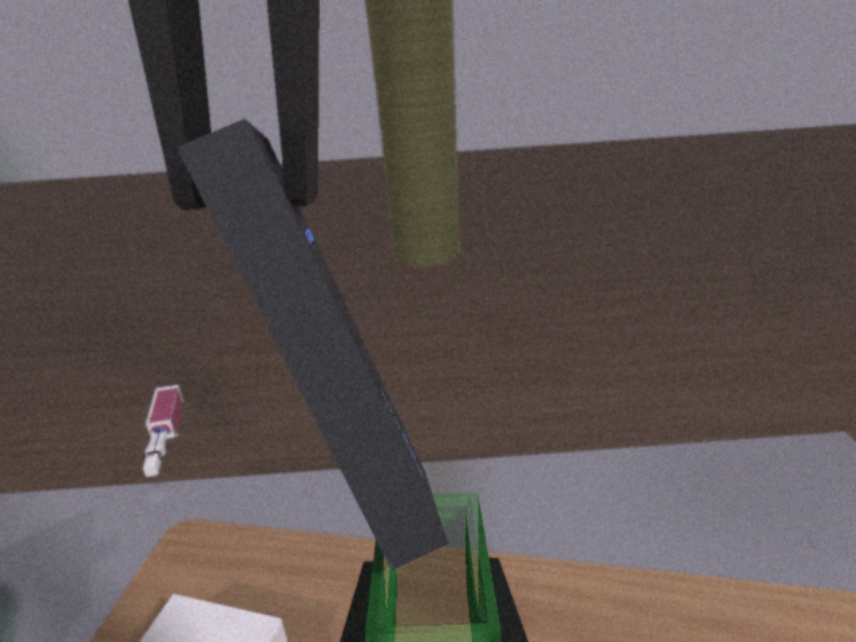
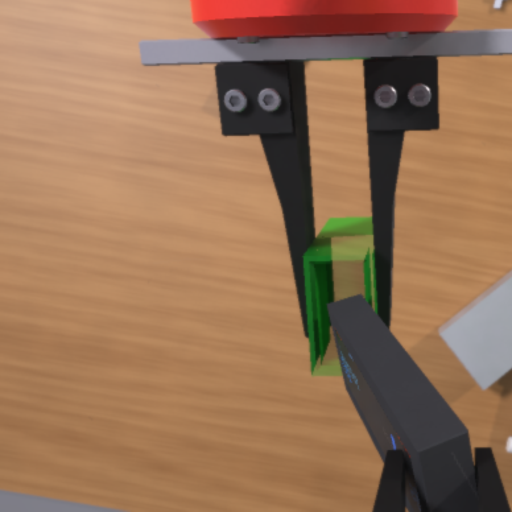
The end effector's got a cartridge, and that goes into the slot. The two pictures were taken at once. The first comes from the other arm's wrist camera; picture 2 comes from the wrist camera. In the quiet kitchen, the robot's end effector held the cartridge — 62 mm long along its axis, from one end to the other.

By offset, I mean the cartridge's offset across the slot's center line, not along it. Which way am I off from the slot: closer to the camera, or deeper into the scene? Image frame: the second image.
Deeper into the scene.

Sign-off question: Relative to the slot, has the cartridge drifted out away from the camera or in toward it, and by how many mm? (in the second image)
Out away from the camera, 4 mm

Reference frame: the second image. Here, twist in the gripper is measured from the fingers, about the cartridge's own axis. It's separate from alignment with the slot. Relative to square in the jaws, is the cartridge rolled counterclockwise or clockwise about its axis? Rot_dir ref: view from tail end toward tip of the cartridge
Counterclockwise

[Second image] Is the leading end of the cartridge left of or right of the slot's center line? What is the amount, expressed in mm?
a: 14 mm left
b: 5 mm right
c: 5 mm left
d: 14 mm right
b

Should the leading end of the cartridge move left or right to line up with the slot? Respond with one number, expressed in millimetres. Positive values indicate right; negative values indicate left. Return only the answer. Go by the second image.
-5

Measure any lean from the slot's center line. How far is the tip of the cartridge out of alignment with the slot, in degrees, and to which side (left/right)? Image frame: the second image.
21 degrees, left

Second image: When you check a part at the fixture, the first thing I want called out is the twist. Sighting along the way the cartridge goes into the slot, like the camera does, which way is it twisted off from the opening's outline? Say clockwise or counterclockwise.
counterclockwise

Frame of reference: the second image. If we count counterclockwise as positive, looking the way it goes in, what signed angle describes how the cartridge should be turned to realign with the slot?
-8°
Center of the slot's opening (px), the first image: (430, 551)
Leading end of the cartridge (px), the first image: (410, 515)
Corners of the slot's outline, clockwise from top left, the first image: (393, 502), (465, 500), (480, 617), (385, 620)
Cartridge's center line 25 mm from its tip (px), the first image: (344, 379)
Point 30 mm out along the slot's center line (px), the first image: (425, 366)
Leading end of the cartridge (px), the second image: (352, 341)
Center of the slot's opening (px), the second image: (341, 316)
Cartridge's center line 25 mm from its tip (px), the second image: (383, 389)
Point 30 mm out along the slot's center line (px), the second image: (321, 372)
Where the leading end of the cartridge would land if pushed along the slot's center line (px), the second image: (354, 337)
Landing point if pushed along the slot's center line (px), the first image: (411, 530)
